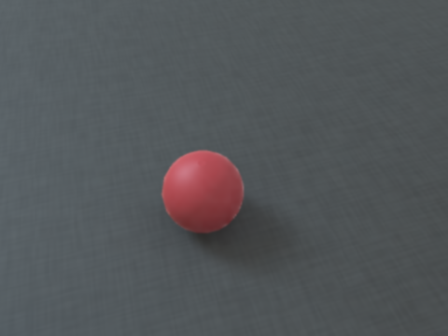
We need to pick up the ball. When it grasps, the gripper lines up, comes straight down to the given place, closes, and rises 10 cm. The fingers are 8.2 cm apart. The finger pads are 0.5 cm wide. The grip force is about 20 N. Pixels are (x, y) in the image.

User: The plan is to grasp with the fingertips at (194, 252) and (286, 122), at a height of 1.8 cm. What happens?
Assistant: A finger catches its edge, and pushes it aside.
